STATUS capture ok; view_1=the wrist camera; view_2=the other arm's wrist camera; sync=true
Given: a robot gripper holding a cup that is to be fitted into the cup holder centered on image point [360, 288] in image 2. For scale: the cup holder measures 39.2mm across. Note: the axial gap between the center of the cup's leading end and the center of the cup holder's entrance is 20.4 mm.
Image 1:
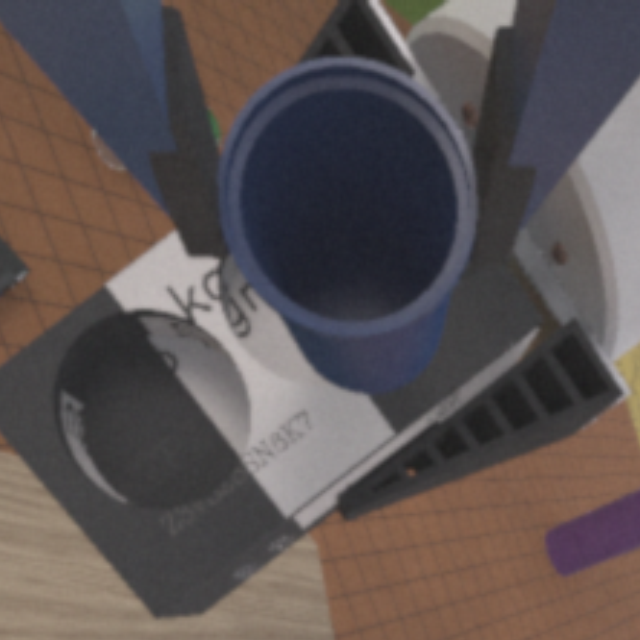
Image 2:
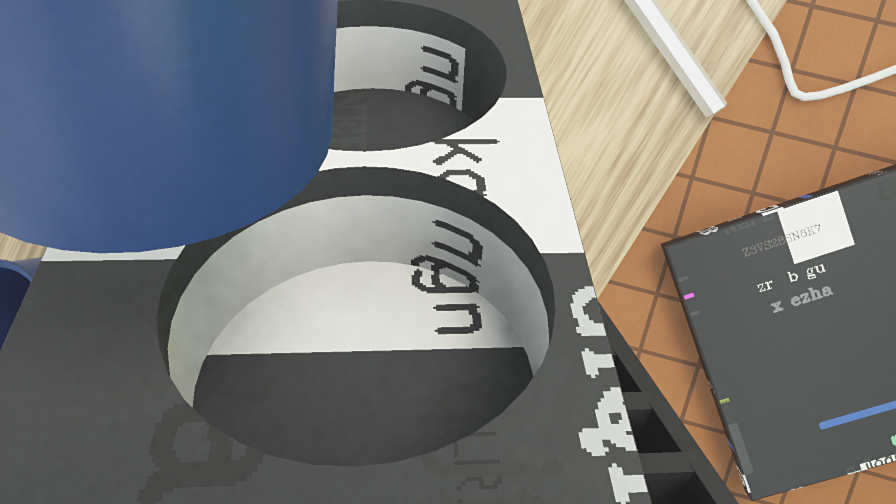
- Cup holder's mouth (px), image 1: x=315, y=286
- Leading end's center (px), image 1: x=367, y=314
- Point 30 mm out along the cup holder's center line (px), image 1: x=304, y=218
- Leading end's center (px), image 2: x=149, y=129
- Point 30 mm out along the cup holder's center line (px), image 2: x=341, y=9
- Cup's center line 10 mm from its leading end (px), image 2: x=124, y=8
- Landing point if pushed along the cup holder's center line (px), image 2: x=201, y=300
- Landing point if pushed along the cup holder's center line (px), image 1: x=366, y=348

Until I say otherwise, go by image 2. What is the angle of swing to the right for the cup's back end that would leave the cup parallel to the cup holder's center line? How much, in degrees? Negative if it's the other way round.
-4

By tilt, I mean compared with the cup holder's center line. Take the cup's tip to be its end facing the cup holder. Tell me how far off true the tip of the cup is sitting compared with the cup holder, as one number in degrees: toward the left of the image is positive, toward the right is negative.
4°

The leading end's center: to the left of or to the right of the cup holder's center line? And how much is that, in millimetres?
Left, 15.3 mm

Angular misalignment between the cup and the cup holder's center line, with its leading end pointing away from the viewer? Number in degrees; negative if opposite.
-1
